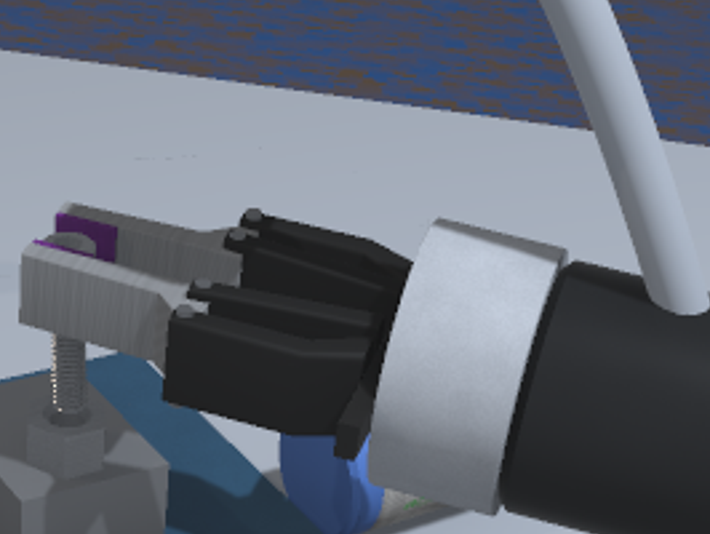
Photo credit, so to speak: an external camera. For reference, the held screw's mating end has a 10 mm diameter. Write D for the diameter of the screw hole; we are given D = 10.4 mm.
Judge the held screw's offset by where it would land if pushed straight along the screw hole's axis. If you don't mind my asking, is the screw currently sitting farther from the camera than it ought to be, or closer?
farther
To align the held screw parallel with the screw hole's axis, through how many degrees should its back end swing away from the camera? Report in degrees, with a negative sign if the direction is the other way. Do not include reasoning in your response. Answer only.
-1
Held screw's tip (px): [69, 404]
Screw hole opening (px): [67, 414]
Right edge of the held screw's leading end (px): [86, 405]
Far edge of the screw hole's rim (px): [67, 404]
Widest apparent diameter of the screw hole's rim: 36 px
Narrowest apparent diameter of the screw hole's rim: 19 px
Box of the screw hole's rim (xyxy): [49, 404, 84, 423]
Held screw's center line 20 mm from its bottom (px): [68, 341]
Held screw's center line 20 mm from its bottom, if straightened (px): [71, 342]
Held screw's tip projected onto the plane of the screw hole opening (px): [69, 410]
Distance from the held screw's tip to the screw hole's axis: 2.4 mm
